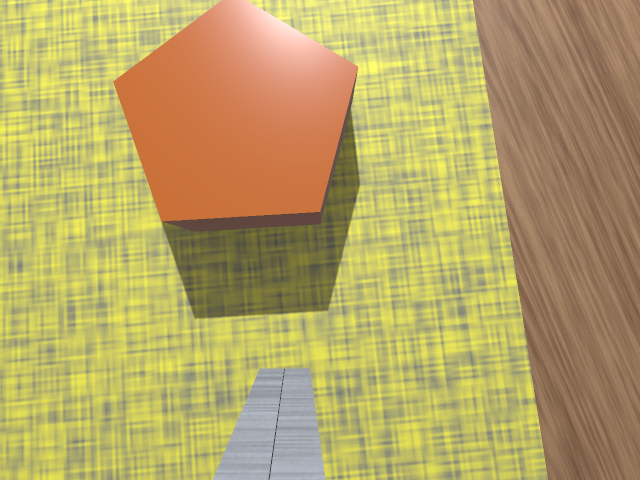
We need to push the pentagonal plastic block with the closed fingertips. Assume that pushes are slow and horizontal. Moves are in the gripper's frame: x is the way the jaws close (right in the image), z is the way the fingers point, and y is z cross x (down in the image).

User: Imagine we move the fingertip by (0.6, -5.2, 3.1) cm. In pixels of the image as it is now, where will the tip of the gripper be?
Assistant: (308, 173)

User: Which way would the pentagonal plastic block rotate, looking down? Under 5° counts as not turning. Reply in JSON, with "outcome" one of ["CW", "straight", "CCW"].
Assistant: {"outcome": "CCW"}

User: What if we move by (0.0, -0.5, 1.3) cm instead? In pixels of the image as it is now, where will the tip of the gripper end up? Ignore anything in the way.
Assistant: (290, 339)

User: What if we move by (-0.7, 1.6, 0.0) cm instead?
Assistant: (266, 425)
